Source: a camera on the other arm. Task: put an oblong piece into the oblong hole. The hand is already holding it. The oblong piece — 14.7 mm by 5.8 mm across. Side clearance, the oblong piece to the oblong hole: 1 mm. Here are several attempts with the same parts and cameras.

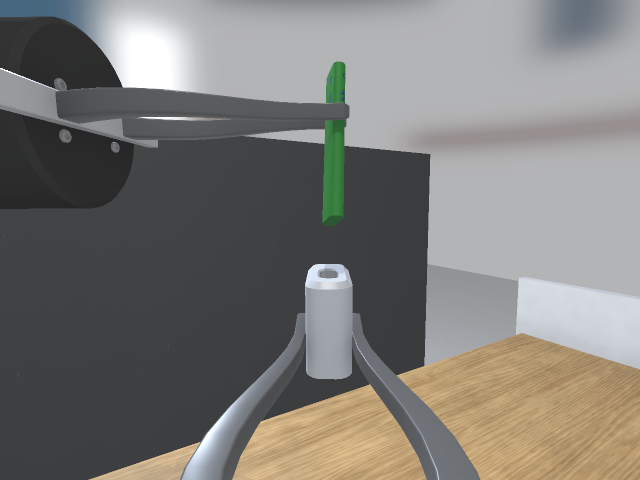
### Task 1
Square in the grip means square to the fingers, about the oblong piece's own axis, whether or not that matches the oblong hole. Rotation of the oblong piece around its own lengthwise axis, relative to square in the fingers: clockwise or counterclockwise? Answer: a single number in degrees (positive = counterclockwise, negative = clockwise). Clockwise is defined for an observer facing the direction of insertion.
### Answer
16
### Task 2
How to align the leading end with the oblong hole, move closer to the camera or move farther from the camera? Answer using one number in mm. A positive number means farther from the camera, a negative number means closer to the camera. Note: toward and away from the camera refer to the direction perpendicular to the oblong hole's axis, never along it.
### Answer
0.6
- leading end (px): (332, 220)
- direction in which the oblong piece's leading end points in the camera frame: [-0.03, 0.97, -0.25]
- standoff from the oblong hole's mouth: 21.7 mm

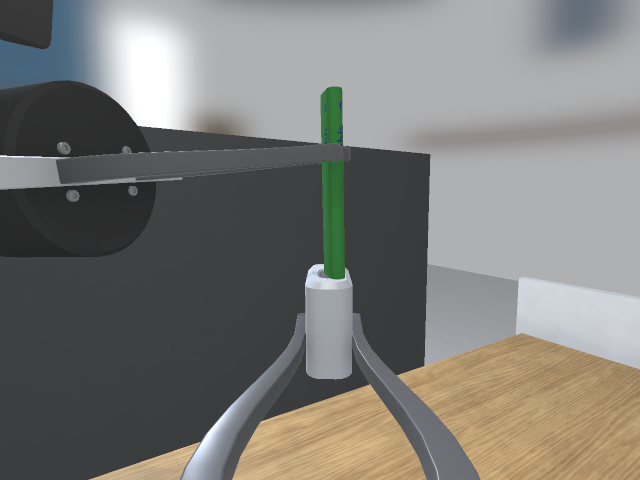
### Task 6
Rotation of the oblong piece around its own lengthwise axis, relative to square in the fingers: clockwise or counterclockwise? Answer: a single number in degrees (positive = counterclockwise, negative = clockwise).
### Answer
28
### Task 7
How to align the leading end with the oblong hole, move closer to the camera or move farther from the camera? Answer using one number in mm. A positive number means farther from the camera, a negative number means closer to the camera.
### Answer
4.6
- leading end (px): (334, 275)
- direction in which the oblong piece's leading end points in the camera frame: [0.02, 0.99, 0.13]
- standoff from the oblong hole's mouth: 0.2 mm

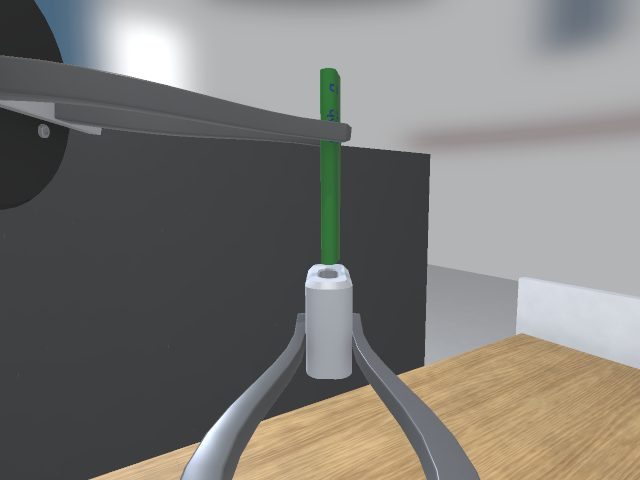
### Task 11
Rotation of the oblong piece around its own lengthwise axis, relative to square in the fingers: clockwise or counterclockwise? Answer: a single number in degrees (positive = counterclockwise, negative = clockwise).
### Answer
-21
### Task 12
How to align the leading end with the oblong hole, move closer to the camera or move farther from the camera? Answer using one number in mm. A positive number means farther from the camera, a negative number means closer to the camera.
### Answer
4.6
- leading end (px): (331, 260)
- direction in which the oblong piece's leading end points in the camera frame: [0.01, 0.99, 0.16]
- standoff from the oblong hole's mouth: 6.0 mm

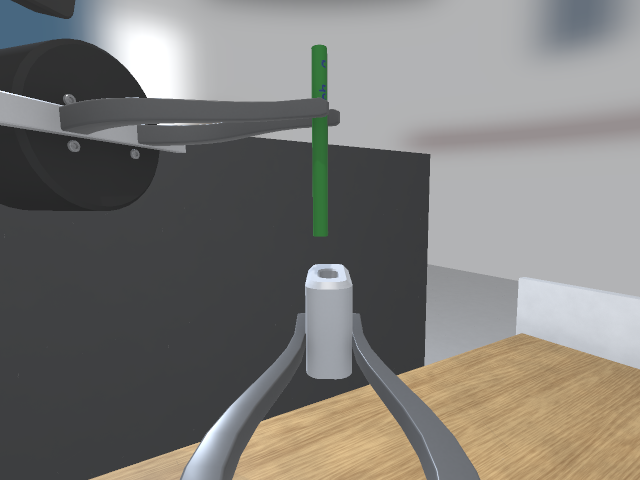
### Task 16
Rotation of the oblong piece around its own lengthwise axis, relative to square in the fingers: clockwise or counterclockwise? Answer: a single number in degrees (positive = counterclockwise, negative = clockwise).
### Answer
15
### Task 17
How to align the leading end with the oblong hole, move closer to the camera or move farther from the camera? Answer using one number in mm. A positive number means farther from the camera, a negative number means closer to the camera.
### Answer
-0.1
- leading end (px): (320, 234)
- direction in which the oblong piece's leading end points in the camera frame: [0.01, 0.99, 0.13]
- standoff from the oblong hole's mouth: 16.1 mm

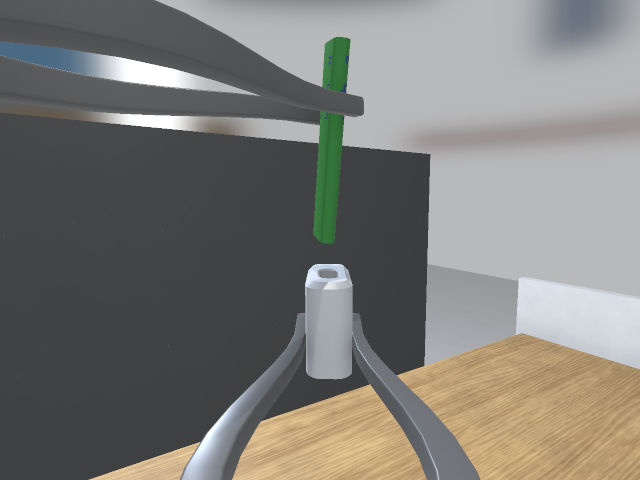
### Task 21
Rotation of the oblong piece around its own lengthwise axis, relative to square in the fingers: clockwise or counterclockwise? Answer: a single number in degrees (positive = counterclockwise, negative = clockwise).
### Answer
-23
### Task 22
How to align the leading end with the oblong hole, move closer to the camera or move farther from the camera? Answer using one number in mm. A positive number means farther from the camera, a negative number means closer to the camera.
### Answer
3.0
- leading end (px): (323, 237)
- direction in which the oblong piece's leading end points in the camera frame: [-0.06, 0.95, 0.30]
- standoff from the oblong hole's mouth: 15.0 mm

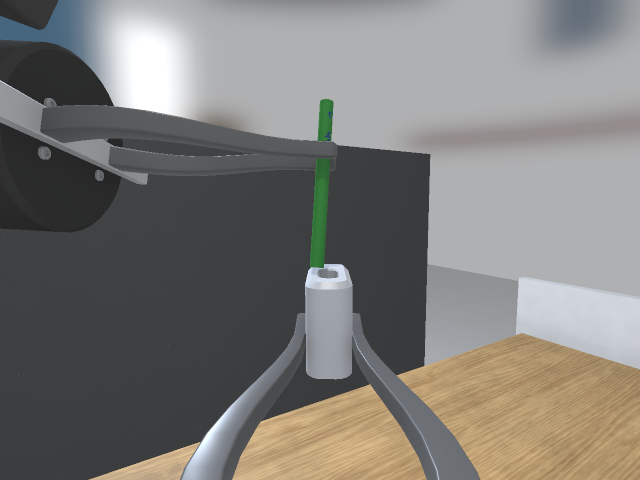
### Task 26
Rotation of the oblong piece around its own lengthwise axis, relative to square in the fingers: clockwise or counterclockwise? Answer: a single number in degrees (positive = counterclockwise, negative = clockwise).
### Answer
0
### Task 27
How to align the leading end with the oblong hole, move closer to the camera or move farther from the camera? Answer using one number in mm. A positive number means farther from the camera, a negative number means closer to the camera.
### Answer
-3.2
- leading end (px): (317, 267)
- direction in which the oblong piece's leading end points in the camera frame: [-0.06, 1.00, -0.08]
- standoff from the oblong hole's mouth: 1.7 mm

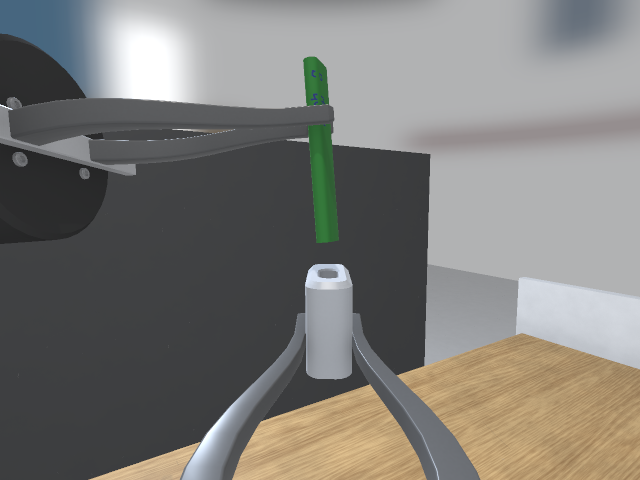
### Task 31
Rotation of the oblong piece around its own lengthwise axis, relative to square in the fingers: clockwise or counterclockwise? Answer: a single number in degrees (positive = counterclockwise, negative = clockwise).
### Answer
-21
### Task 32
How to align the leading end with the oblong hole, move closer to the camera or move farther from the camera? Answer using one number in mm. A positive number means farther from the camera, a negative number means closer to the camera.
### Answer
2.5
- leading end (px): (328, 241)
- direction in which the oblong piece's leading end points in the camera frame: [0.07, 1.00, 0.03]
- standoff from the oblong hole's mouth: 13.5 mm

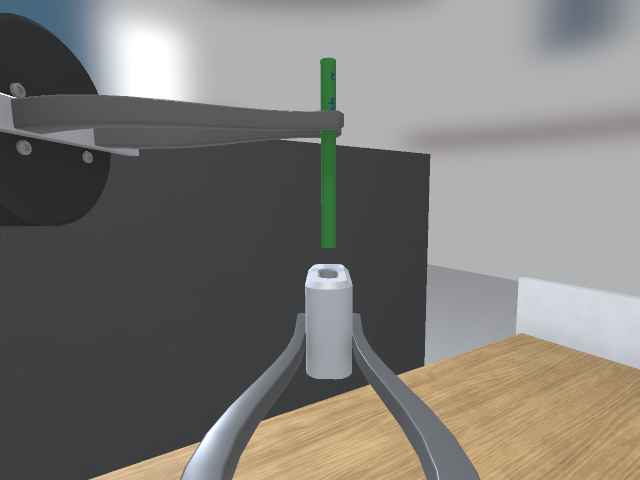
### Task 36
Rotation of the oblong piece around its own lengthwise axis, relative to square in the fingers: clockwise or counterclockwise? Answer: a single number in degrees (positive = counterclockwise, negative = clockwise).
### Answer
0
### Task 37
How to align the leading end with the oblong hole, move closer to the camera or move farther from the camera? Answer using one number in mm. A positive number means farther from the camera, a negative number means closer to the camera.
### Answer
0.0
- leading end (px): (328, 245)
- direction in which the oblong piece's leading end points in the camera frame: [0.01, 0.99, 0.13]
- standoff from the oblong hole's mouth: 11.5 mm
